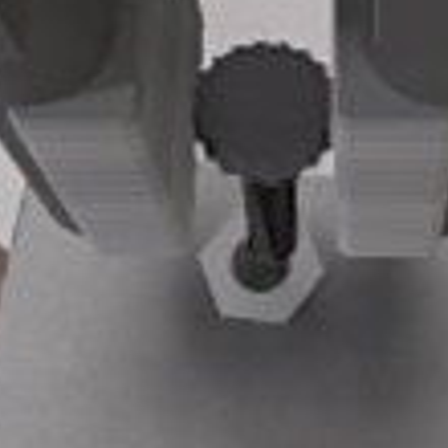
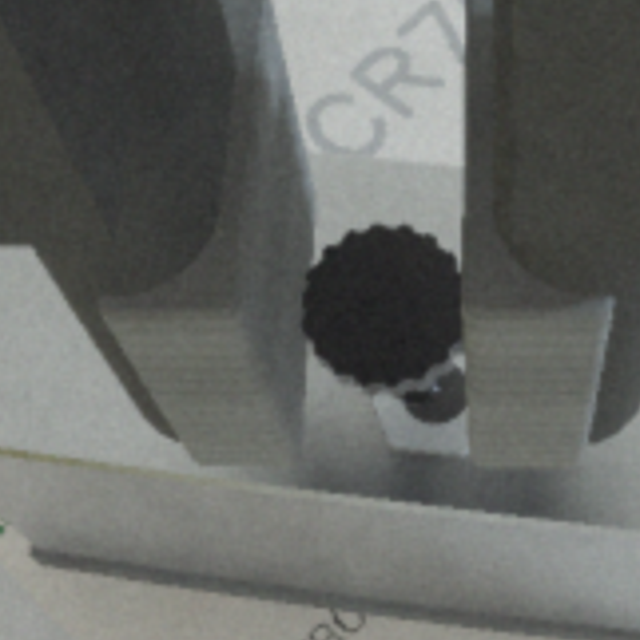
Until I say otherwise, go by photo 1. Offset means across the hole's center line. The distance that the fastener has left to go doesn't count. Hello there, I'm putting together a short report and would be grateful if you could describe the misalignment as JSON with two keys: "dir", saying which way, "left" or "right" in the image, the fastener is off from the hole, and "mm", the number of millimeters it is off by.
{"dir": "right", "mm": 2.0}

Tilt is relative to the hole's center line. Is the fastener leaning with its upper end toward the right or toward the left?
Its upper end is leaning toward the right.

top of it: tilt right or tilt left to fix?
left

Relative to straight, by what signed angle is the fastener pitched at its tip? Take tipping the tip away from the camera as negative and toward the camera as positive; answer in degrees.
+9°
